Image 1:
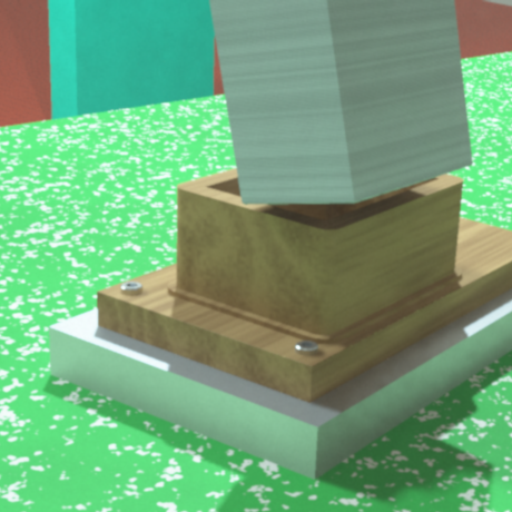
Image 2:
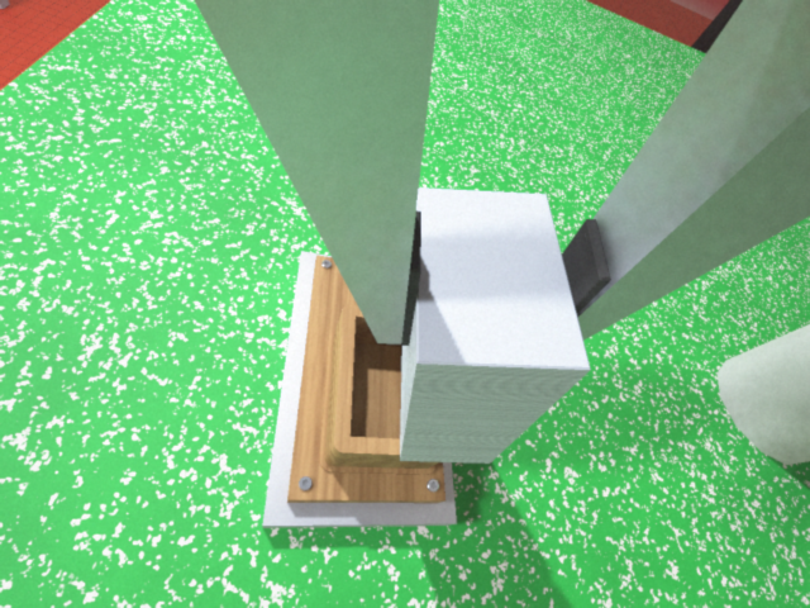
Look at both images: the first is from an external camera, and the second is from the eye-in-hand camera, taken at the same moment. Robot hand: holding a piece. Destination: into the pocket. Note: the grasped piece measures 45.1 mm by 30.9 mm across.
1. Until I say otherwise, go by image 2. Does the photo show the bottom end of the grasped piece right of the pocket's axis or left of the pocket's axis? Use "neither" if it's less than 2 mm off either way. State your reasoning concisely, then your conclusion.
Leading end at [442, 398], pocket at [396, 375]
Gap along the axis ≈ 5.2 mm
Pushed straight in, it lands at [437, 403]
Its miss has a component of 41.2 px right
Scale that way ≈ 2.48 px/mm
Offset = 41.2 / 2.48 = 16.6 mm
=> Right

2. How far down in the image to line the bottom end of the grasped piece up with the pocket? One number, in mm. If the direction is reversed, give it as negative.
-9.3

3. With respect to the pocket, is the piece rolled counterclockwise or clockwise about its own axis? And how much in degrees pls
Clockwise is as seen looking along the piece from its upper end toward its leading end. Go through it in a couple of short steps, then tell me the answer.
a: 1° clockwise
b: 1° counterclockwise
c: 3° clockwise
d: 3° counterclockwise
Across its leading end, its midline runs from [401, 397] to [483, 400]
Matched to the pocket, that would run from [401, 399] to [483, 398]
So it's rolled about 3° clockwise
=> c

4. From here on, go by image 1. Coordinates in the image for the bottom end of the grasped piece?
[361, 184]

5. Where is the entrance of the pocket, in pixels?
[327, 182]

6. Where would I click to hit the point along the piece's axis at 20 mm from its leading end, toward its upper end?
[349, 94]

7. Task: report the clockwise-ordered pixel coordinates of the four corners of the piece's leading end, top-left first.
[242, 204], [367, 169], [473, 165], [354, 203]

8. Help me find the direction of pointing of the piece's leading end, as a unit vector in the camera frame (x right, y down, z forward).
[0.12, 0.96, 0.24]

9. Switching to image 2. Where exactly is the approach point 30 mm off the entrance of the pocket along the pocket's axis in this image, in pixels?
[421, 340]

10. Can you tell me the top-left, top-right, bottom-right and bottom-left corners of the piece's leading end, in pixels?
[402, 343], [478, 346], [489, 463], [399, 461]

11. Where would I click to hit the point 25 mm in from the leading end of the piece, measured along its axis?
[452, 371]

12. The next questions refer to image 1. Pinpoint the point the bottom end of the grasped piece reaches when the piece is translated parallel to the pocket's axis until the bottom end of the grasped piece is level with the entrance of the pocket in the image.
[360, 206]
